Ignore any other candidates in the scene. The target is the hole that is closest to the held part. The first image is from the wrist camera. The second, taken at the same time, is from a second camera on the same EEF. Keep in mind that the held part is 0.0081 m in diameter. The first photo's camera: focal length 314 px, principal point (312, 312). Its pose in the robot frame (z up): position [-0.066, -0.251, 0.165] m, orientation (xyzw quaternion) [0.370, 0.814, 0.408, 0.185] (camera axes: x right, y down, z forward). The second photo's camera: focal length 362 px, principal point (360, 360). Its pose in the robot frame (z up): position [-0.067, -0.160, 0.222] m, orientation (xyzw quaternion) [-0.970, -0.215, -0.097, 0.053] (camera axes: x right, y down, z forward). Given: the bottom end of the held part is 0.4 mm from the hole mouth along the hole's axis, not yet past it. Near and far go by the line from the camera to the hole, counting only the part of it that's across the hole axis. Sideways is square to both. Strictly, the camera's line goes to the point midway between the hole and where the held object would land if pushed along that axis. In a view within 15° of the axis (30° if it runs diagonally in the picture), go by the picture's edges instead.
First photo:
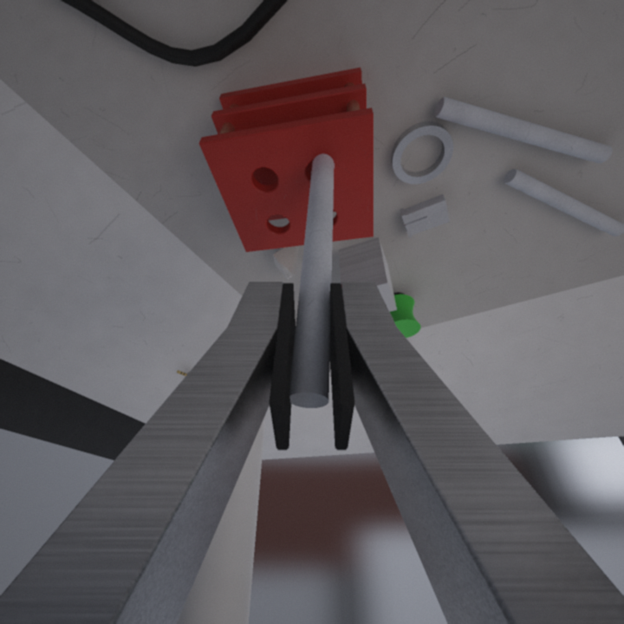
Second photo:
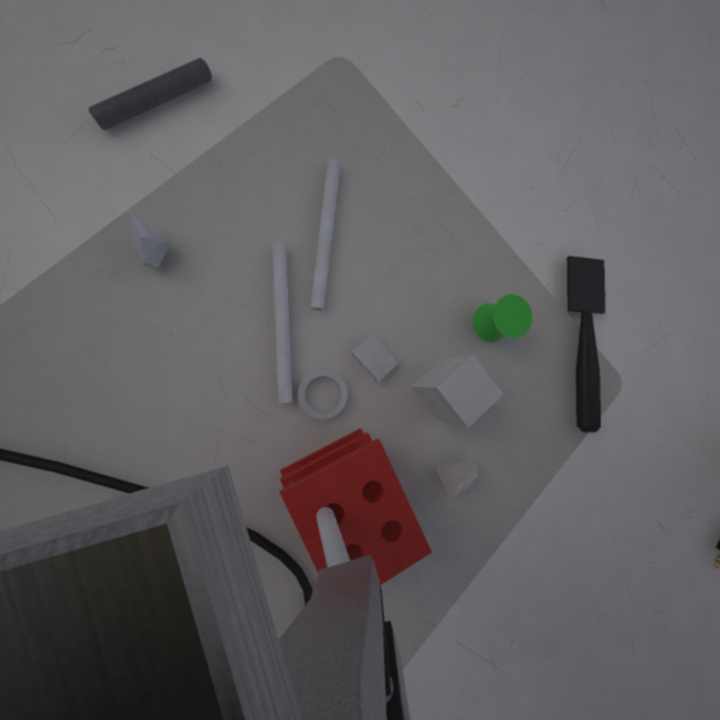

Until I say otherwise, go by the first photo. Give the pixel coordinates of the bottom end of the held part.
(323, 163)
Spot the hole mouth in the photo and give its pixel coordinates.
(318, 172)
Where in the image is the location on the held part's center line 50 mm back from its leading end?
(317, 252)
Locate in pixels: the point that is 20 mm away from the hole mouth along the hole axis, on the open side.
(319, 202)
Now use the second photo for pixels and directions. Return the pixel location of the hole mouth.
(333, 515)
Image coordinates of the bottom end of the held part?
(324, 514)
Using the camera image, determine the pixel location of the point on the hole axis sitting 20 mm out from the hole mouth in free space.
(339, 531)
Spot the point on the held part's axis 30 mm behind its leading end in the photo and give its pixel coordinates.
(333, 546)
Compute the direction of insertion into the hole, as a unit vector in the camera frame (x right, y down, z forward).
[-0.21, 0.06, 0.98]
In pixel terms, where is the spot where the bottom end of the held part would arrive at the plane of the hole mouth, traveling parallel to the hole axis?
(324, 514)
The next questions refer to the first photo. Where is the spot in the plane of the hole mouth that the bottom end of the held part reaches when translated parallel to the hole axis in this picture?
(323, 163)
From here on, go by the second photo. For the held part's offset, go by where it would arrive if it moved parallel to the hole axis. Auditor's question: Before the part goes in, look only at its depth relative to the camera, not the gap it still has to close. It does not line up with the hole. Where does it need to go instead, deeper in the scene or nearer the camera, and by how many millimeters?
Deeper in the scene, 1.8 mm
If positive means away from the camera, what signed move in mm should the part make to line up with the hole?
+1.8 mm
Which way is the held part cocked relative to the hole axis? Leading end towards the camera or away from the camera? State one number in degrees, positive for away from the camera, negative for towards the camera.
-3
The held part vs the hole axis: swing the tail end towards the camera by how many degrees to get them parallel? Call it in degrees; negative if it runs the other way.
3
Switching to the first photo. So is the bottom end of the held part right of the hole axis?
Yes
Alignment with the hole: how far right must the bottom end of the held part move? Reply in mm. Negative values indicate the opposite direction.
-1.8
